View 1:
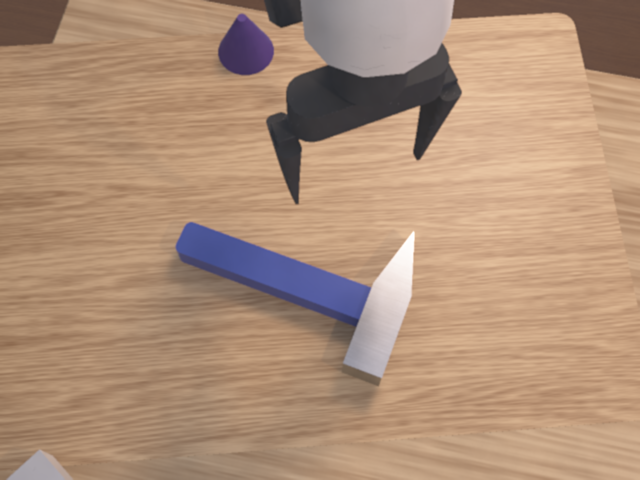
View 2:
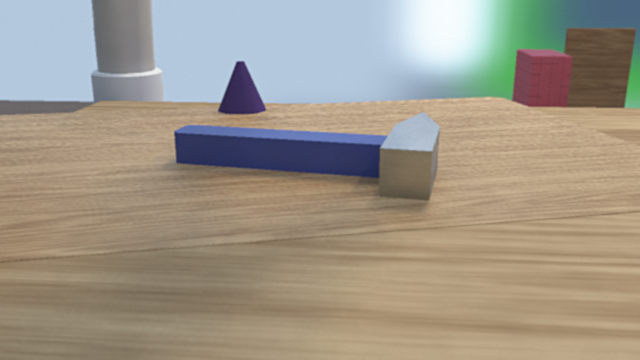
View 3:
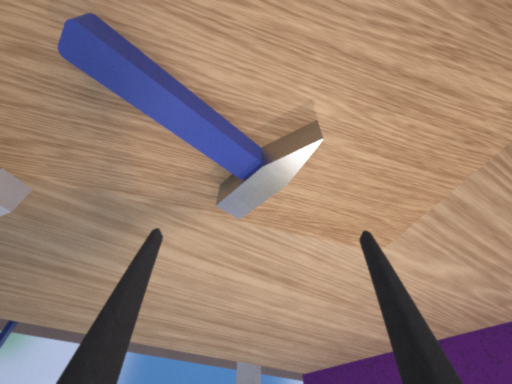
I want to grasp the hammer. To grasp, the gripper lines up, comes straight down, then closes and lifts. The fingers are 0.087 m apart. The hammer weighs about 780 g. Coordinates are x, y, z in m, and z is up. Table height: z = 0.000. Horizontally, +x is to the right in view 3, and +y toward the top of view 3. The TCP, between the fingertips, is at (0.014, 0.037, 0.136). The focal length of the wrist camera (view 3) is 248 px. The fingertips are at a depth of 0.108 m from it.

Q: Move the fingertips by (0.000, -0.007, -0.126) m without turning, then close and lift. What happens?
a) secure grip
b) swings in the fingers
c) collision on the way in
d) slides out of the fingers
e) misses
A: c

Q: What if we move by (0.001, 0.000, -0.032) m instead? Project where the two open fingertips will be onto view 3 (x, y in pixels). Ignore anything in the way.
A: (181, 184) and (346, 186)

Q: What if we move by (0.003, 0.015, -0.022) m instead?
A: (173, 174) and (363, 176)

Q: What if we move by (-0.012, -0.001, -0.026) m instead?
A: (154, 193) and (322, 194)

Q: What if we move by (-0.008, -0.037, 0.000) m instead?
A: (164, 274) and (325, 276)
